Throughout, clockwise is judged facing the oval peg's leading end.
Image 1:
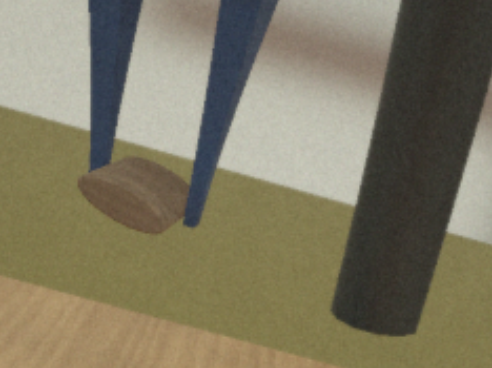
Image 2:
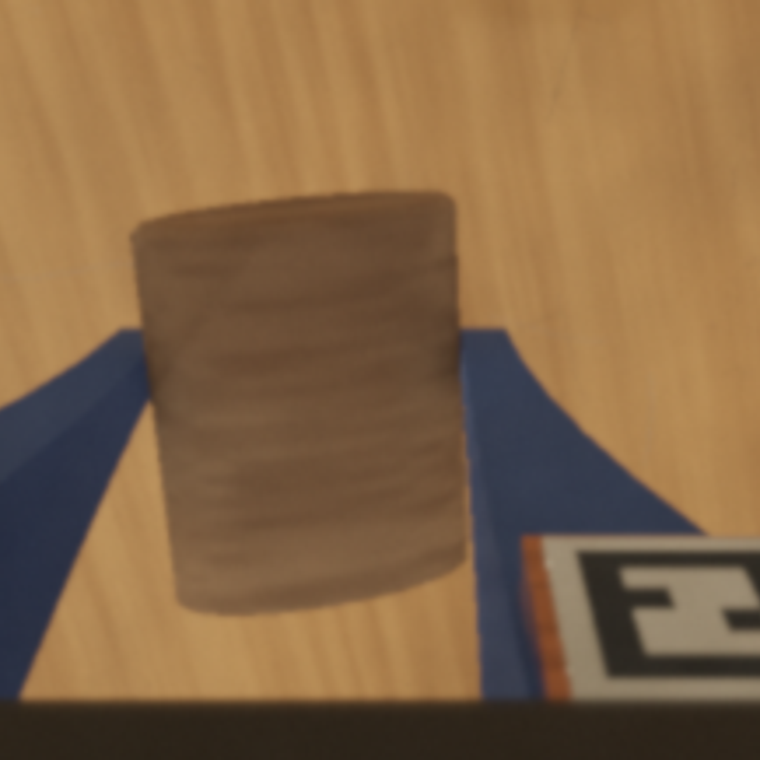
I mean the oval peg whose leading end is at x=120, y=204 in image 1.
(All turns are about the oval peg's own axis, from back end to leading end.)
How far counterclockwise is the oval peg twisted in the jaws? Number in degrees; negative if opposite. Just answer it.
-14

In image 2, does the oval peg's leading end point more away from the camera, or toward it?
Away

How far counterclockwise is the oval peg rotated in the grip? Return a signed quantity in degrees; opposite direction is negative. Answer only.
-14
